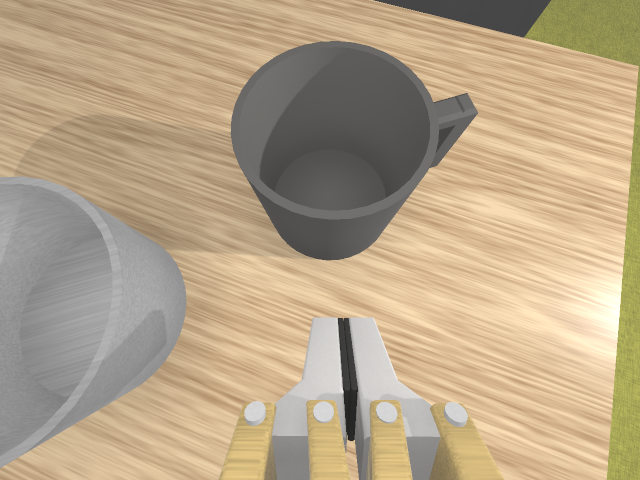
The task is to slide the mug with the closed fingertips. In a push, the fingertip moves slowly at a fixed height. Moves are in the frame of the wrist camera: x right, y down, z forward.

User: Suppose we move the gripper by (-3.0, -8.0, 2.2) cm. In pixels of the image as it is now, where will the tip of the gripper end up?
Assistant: (271, 141)

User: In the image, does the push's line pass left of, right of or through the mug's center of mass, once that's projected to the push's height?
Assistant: Left of it

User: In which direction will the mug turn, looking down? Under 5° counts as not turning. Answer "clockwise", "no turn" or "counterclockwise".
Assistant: clockwise
